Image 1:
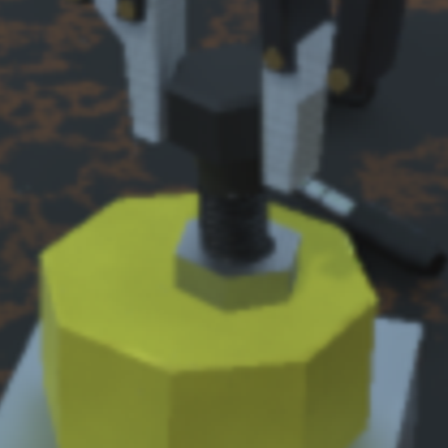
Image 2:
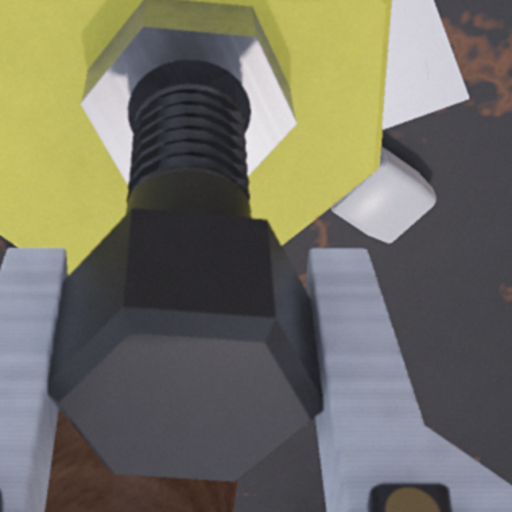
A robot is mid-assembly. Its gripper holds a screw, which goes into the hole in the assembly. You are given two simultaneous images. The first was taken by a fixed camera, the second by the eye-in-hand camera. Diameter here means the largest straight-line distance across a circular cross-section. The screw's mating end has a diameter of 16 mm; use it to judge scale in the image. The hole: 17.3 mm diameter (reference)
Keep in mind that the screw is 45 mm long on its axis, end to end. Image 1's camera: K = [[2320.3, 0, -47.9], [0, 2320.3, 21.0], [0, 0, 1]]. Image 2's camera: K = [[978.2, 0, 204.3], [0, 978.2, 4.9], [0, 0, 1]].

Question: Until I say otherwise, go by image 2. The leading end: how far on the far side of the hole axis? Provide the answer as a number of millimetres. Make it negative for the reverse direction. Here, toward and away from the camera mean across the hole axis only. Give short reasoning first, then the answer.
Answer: Image 2: leading end at (189, 125), hole at (189, 113)
Image 1: leading end at (234, 244), hole at (238, 243)
Let g be the gap along the axis, d the offset away from image 2's camera, and s the offset to the right in image 2
s ≈ 0.0 mm
In image 2 it looks 1.7 mm out along the axis: 0.55 g + 0.84 d = 1.7
In image 1 it looks -0.1 mm out along the axis: 0.85 g - 0.44 d - 0.29 s = -0.1
Solving: g = 0.7 mm, d = 1.6 mm
=> +1.6
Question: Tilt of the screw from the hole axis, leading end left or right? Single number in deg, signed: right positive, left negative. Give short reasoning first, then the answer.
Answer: Leading end at (189, 125)
30 mm back along its center line: (187, 292)
If it were straight, that would be at (188, 277)
The difference has a component of 1.1 px left
At about 8.95 px/mm, that's 1.1 / 8.95 = 0.1 mm
Its rear end leans asin(0.1 / 30) = 0° that way
=> 0
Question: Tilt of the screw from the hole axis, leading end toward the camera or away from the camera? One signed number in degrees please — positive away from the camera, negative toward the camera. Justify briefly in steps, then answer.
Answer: If it were straight, the screw would be seen about 34° from end-on
It's seen about 38° from end-on
Its rear end leans 38 - 34 = 4° away from the camera, so its leading end points toward the camera
=> -4
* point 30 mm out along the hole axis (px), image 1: (241, 127)
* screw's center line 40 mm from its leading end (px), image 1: (230, 92)
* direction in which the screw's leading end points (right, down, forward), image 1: [0.08, 0.87, 0.49]
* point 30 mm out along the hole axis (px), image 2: (188, 262)
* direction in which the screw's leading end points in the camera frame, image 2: [-0.01, -0.52, 0.85]
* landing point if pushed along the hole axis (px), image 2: (189, 122)
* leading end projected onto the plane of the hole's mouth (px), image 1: (234, 246)
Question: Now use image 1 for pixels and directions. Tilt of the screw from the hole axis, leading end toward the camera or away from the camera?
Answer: away
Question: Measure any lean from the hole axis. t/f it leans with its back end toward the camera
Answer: true
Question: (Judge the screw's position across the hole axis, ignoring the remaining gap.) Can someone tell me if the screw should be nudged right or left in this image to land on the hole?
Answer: It should be nudged right.
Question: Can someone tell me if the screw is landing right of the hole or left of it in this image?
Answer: It's landing left of it.
